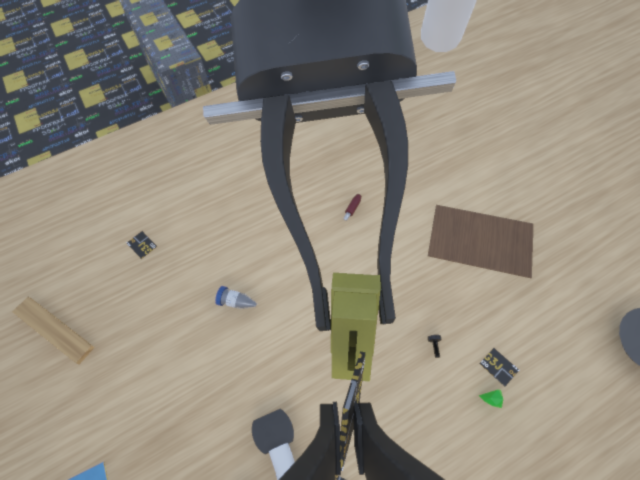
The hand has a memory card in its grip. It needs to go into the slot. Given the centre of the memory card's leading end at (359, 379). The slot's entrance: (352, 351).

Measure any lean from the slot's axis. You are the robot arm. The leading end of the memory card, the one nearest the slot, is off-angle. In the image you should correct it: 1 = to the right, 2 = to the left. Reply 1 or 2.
2

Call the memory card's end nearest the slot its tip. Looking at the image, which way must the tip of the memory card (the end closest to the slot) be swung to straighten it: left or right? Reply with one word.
left

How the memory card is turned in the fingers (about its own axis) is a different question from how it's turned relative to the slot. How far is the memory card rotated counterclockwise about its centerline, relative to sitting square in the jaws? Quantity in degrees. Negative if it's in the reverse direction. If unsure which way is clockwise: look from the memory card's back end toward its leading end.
-6

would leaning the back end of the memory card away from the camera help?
yes

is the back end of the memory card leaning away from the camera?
no

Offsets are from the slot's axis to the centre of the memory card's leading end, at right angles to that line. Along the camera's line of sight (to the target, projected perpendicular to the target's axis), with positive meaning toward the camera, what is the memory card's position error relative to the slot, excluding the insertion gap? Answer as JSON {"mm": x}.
{"mm": 1.5}
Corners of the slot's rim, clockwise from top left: (349, 330), (357, 330), (354, 371), (347, 370)
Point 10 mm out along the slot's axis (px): (351, 372)
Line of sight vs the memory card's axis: 36°
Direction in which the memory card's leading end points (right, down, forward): [0.25, -0.29, 0.92]
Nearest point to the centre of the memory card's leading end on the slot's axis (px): (350, 381)
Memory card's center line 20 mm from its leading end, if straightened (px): (358, 429)
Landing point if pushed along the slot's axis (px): (360, 349)
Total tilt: 21°
